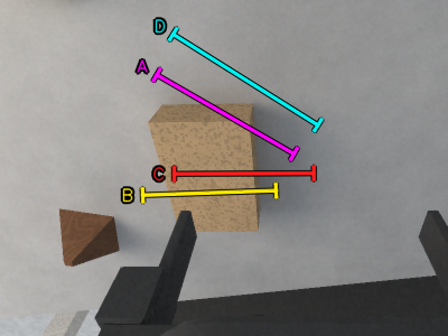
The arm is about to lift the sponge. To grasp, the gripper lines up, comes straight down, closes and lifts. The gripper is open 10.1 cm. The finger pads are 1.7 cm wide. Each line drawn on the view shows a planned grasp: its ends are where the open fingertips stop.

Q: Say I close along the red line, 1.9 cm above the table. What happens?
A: A finger hits the sponge on the way in.
